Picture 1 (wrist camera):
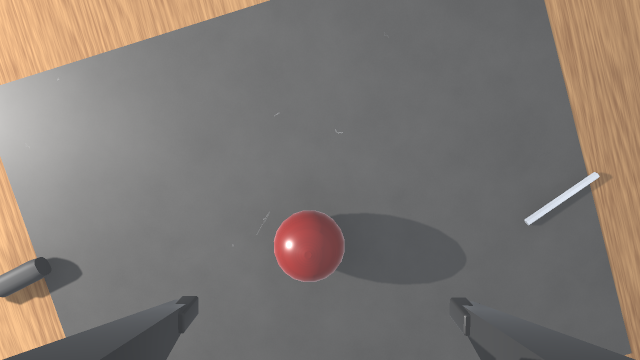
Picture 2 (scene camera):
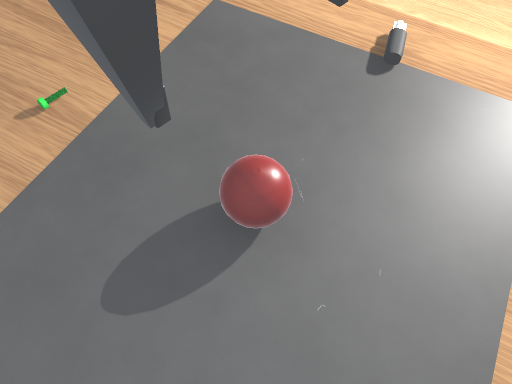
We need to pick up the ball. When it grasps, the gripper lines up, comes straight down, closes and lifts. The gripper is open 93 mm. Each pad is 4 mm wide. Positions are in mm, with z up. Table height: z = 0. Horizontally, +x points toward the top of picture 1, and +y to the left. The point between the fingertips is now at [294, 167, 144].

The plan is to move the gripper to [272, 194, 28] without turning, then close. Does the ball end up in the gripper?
No
